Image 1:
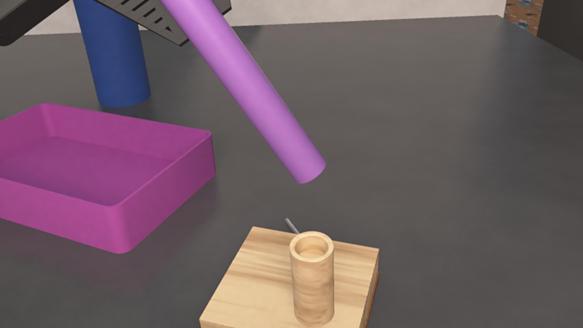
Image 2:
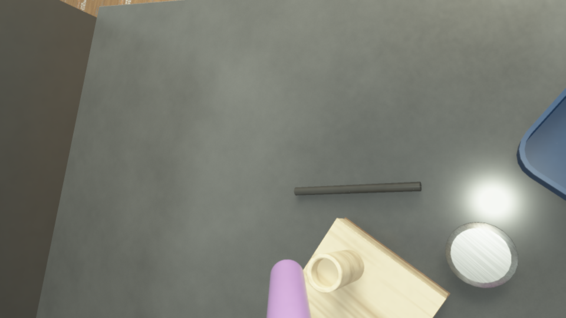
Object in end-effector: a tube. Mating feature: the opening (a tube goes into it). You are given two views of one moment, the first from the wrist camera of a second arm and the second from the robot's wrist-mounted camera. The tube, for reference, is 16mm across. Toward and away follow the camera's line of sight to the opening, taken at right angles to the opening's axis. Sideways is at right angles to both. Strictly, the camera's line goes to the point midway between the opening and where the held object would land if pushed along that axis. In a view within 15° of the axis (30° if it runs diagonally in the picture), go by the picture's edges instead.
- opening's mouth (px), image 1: (311, 245)
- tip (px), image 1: (310, 171)
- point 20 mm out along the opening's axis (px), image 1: (310, 214)
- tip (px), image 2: (287, 276)
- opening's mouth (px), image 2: (323, 273)
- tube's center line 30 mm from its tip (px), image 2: (288, 304)
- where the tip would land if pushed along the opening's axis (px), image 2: (323, 266)
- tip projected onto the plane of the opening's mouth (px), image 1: (313, 250)
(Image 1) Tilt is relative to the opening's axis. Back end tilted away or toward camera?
away
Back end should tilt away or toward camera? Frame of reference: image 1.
toward
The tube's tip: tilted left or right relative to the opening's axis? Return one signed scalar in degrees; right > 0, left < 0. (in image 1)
30
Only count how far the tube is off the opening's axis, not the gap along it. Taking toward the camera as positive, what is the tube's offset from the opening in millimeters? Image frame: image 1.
4 mm
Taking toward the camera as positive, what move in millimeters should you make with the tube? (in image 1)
-4 mm
